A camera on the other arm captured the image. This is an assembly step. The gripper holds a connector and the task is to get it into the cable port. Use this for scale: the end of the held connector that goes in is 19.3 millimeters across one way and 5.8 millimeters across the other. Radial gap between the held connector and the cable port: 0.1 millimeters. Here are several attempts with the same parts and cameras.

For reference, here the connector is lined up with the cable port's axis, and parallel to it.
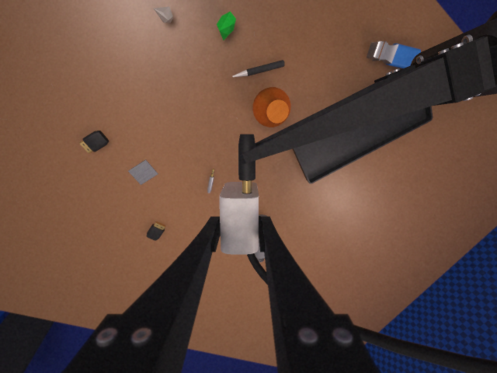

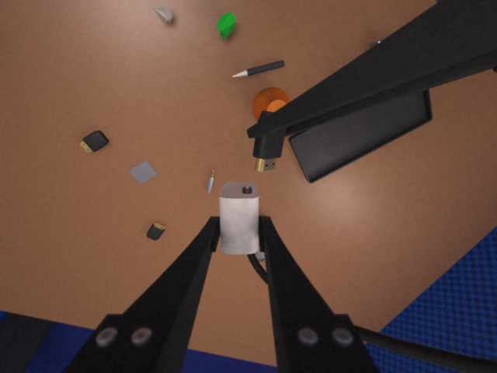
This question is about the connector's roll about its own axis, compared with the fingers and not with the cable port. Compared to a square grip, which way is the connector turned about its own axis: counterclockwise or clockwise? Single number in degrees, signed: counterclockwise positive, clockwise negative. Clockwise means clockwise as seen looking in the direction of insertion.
0
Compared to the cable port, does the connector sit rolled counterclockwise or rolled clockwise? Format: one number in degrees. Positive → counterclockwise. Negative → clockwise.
-36
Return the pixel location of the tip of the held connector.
(265, 169)
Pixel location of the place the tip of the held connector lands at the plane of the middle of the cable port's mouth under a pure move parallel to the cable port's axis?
(264, 189)

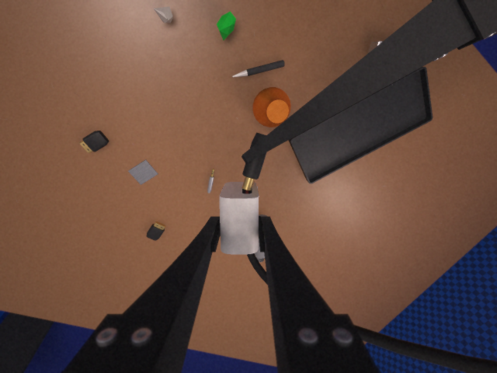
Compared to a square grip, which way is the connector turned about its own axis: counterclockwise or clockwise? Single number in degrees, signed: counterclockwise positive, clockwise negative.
8
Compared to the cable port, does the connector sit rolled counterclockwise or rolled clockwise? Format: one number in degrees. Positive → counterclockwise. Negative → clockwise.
-6
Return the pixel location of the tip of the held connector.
(247, 187)
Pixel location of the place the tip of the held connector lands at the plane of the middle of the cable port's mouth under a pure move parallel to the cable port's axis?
(247, 189)

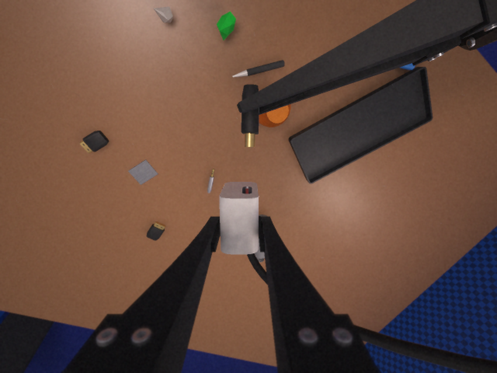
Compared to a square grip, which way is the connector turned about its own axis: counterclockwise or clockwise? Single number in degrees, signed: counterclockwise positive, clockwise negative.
9
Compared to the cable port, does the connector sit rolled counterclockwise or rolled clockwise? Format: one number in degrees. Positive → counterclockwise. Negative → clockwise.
-3
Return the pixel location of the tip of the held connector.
(249, 147)
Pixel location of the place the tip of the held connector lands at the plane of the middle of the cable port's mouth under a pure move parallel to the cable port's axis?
(249, 189)

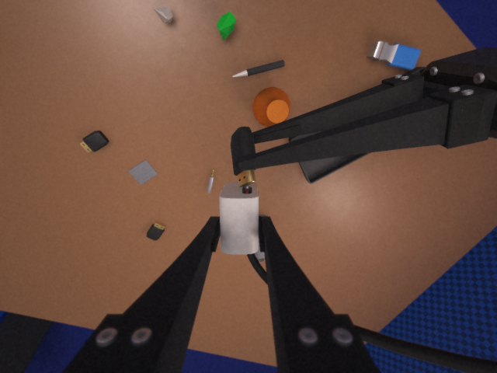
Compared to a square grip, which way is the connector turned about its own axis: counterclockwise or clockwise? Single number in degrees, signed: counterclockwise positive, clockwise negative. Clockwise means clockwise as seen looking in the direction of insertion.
28
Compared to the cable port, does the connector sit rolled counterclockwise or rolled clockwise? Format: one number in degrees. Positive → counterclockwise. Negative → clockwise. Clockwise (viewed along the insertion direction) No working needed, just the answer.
23
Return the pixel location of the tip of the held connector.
(247, 184)
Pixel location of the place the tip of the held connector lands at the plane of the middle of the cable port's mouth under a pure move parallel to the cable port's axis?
(247, 190)
